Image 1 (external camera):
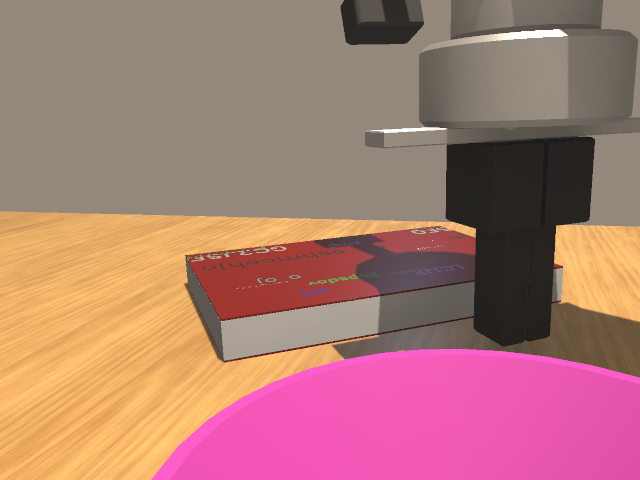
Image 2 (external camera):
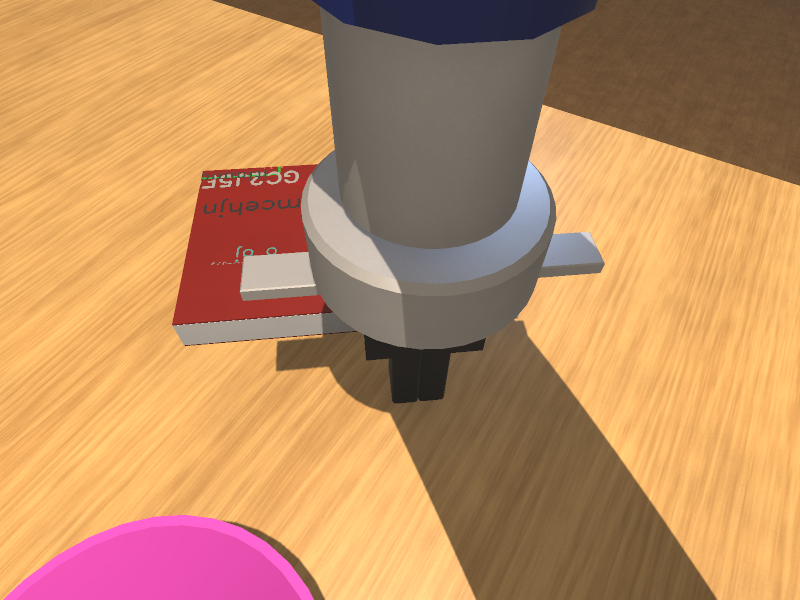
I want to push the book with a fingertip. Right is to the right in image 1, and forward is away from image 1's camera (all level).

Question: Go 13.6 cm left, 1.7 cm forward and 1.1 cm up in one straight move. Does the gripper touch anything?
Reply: Yes.
